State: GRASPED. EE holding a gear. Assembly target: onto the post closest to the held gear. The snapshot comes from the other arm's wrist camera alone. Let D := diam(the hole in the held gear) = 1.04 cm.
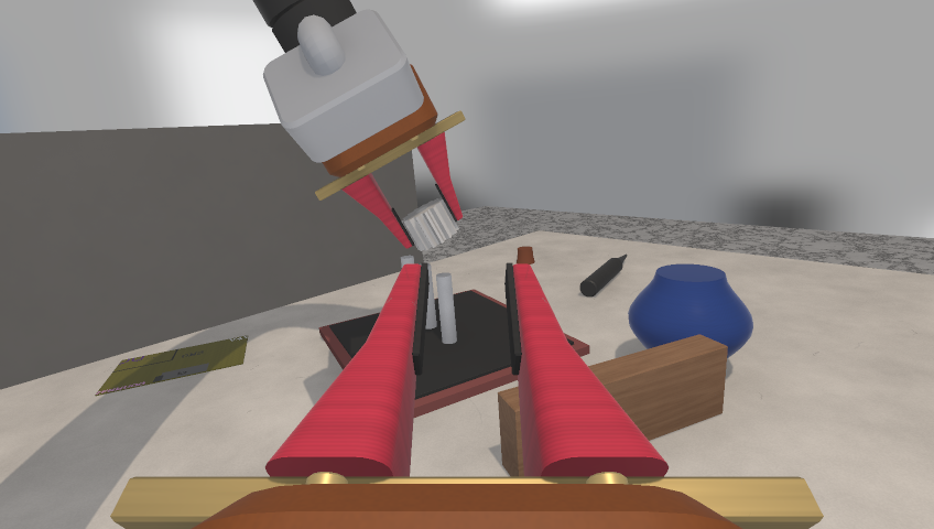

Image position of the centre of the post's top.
(443, 274)
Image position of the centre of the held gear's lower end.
(438, 238)
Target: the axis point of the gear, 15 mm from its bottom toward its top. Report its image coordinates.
(427, 218)
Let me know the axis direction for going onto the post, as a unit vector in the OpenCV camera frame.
[0.08, 0.96, 0.26]
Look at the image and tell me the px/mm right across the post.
1.5
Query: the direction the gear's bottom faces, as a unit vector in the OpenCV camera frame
[0.46, 0.83, 0.31]
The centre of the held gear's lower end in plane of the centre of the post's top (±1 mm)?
No
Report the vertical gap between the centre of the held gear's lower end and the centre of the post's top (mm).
23.2
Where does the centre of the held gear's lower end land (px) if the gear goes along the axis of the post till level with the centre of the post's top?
(441, 273)
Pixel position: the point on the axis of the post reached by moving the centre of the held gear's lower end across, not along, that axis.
(440, 240)
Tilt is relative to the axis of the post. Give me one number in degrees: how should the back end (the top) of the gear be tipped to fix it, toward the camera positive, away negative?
-3°
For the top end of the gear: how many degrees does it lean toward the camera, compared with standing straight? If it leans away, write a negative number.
+3°
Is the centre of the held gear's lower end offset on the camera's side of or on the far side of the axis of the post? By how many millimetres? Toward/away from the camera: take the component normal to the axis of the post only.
Hard to tell from this view: probably between 4.0 mm to the camera's side and 8.0 mm to the far side. I'd look again from closer, or from another side.
